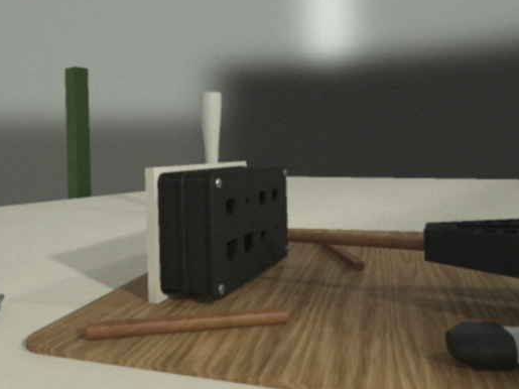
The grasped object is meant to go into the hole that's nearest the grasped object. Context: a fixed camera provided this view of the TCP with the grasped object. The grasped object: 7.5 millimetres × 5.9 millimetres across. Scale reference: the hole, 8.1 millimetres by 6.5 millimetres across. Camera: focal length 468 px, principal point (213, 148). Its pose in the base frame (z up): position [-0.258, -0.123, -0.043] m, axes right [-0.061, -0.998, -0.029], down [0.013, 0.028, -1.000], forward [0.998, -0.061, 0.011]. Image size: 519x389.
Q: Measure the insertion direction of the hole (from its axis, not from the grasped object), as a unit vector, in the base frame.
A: [0.51, 0.86, 0.00]

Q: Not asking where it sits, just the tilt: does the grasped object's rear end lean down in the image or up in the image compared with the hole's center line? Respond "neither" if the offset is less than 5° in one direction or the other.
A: neither

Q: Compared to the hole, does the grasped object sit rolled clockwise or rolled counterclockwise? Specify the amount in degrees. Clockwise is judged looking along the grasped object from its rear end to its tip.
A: Hard to tell from this view: somewhere between 20° clockwise and 16° counterclockwise. A closer look or another angle would help.

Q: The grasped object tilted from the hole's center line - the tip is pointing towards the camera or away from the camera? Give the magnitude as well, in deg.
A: 0°

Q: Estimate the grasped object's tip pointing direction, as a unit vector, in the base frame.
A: [0.52, 0.85, 0.00]

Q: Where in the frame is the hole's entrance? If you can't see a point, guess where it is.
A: (263, 234)

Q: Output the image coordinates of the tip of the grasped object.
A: (288, 235)

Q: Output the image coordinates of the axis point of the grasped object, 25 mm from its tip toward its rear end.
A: (331, 237)

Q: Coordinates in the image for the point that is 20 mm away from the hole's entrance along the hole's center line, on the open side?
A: (295, 236)

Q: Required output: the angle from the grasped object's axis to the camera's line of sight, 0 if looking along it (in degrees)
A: 71

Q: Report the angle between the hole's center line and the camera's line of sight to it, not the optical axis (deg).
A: 69

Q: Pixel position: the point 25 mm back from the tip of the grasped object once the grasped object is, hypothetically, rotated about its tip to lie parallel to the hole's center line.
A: (331, 237)

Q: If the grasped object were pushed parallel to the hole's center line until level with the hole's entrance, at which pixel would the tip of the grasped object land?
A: (263, 233)

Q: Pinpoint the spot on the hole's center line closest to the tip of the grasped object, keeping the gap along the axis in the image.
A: (288, 235)
